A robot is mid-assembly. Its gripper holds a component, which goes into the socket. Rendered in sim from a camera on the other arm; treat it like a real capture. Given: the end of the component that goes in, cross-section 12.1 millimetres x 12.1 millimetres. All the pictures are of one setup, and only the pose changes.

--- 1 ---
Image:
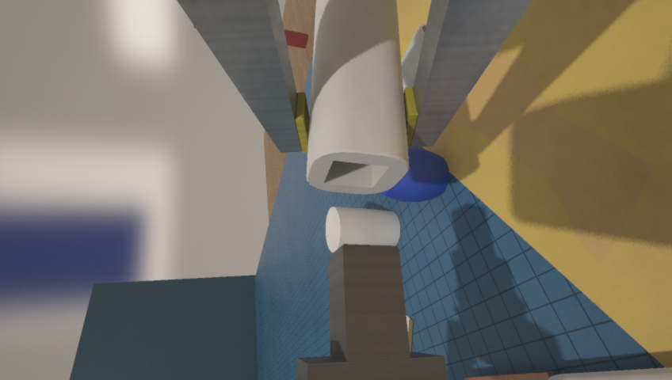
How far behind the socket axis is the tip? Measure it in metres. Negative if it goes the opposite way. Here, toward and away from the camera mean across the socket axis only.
-0.0045

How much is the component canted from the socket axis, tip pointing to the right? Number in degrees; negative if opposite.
-3
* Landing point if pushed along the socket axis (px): (360, 167)
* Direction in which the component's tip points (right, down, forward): [-0.03, -0.92, 0.38]
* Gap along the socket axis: 0.0203 m

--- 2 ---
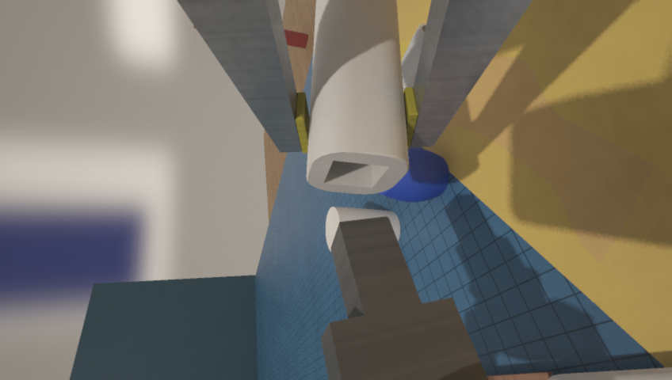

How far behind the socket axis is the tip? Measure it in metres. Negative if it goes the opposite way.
0.0015

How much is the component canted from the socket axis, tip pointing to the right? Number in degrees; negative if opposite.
-15
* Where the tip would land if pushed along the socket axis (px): (357, 177)
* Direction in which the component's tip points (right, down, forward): [-0.23, -0.80, 0.55]
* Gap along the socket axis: 0.0143 m

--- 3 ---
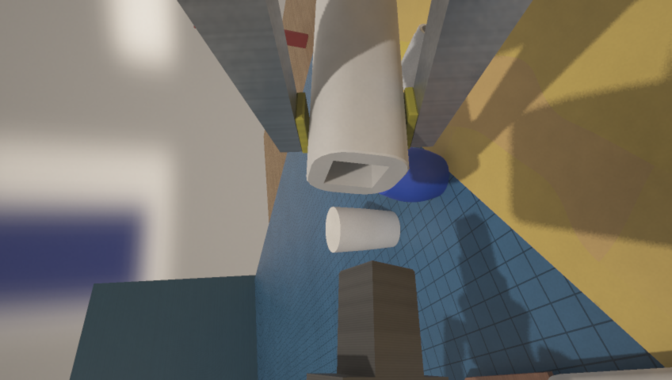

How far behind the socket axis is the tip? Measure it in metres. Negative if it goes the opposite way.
-0.0001
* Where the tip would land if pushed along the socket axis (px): (373, 175)
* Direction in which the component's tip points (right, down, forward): [0.03, -0.89, 0.46]
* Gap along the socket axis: 0.0238 m
